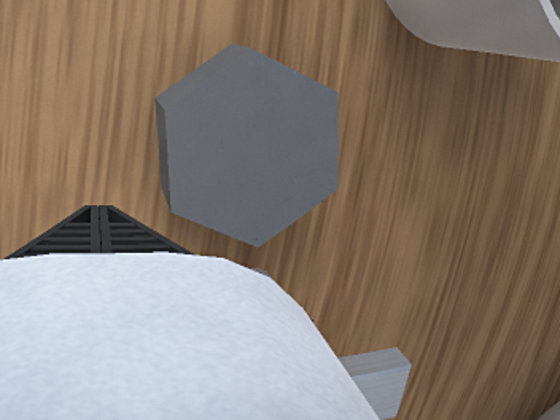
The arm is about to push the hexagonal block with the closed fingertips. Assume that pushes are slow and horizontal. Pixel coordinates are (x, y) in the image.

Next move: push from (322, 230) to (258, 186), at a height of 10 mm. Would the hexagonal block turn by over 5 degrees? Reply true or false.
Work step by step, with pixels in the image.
In the image, it goes mostly left.
The center of mass is at (246, 143).
The push's line passes below the center of mass.
Pushing left, below the center of mass, turns it clockwise.
Answer: true
